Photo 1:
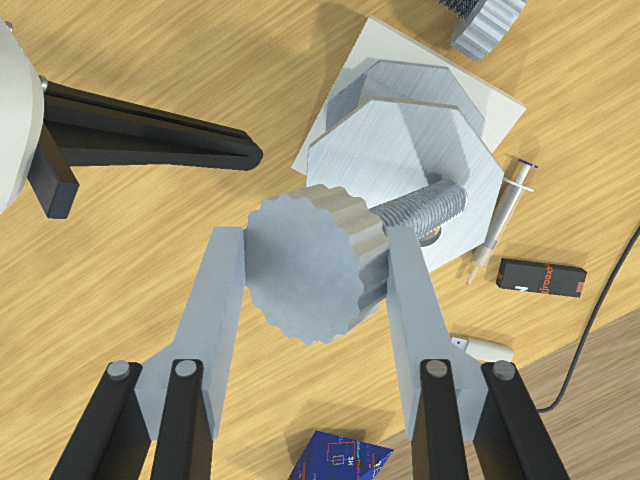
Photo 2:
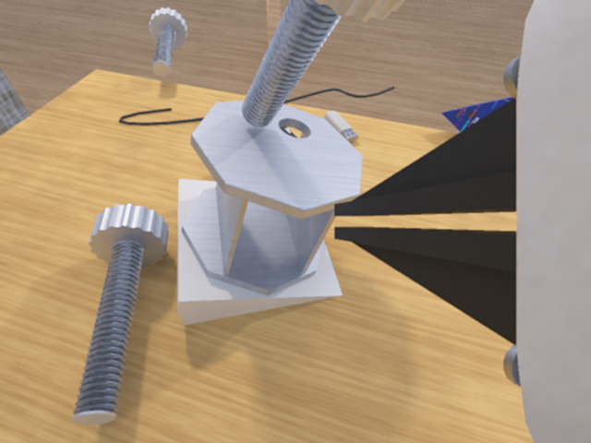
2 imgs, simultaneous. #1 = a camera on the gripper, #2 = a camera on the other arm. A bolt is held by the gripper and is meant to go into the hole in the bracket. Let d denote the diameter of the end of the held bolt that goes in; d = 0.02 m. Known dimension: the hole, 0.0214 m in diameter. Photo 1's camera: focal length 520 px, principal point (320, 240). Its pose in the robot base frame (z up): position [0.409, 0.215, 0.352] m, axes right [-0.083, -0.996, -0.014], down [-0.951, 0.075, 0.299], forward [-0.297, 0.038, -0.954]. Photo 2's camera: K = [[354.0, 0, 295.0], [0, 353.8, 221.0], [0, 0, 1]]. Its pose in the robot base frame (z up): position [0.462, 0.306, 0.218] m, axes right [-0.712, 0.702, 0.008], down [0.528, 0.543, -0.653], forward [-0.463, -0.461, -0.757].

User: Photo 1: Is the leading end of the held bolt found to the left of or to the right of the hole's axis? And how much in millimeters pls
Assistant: right, 15.3 mm
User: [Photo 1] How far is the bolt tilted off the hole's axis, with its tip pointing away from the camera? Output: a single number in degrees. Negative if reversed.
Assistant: 18
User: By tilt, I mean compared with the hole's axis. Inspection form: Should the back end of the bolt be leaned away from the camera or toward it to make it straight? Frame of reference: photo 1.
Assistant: The back end should be leaned 18° away from the camera.
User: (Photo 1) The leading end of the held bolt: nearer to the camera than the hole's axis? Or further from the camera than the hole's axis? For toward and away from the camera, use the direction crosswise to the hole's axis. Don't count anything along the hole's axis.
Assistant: nearer
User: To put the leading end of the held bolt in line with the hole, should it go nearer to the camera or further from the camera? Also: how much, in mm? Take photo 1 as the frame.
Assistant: further, 20.4 mm
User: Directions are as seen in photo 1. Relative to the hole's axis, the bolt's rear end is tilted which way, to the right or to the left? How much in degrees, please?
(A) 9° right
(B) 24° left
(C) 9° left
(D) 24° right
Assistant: B
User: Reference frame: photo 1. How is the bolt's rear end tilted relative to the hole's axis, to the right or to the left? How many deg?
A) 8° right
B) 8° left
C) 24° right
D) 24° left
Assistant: D
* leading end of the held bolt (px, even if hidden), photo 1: (449, 198)
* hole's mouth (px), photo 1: (420, 230)
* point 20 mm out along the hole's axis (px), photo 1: (421, 250)
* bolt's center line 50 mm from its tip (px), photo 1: (403, 220)
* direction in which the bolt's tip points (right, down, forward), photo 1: [0.58, -0.24, 0.78]
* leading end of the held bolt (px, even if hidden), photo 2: (257, 112)
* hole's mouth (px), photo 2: (294, 128)
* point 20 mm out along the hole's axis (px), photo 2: (304, 99)
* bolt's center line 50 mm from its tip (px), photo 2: (286, 59)
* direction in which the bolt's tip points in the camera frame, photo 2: [-0.37, 0.21, 0.91]
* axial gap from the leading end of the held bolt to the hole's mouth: 6.6 mm
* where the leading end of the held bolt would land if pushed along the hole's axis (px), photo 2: (255, 122)
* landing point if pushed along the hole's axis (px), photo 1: (448, 192)
